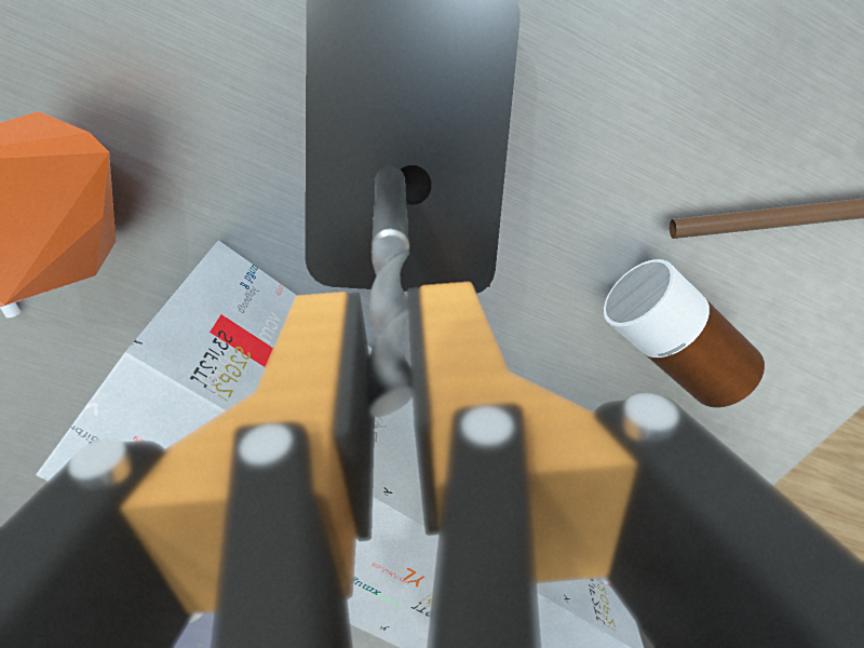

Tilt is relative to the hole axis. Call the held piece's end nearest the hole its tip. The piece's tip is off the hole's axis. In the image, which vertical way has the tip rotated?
Up
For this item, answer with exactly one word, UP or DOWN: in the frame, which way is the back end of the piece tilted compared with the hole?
DOWN
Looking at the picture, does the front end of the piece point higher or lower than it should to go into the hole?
higher
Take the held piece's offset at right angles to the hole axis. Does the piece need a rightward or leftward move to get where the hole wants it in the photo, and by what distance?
Rightward, 5 mm
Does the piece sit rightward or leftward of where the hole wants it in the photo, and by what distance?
Leftward, 5 mm
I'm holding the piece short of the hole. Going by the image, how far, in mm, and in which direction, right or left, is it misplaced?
5 mm, left
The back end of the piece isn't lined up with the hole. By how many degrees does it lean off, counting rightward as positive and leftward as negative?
+3°
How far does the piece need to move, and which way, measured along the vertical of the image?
1 mm toward the bottom
